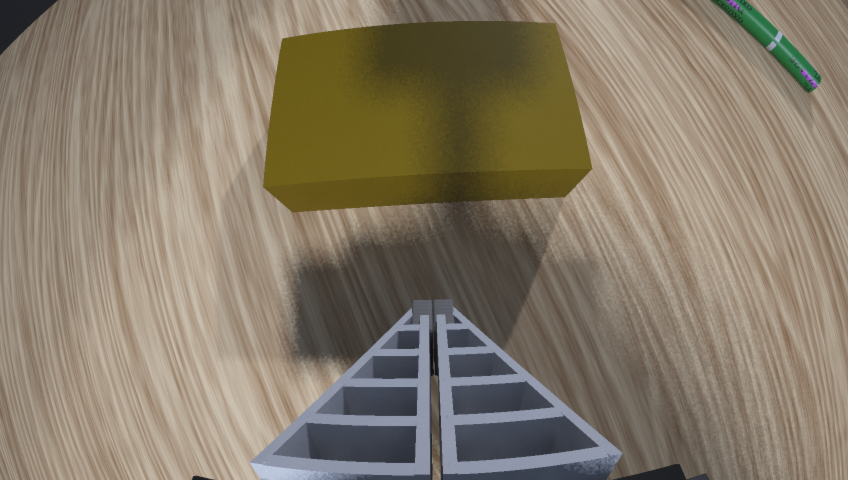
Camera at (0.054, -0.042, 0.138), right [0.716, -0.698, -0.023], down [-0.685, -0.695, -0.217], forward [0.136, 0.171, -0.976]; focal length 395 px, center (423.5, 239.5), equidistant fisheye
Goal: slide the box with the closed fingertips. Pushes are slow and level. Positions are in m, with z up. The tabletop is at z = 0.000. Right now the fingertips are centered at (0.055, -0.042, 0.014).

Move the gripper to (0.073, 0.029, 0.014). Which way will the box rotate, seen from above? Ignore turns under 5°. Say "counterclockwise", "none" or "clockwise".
clockwise

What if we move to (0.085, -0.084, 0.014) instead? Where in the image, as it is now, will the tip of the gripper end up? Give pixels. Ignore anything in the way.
(589, 348)
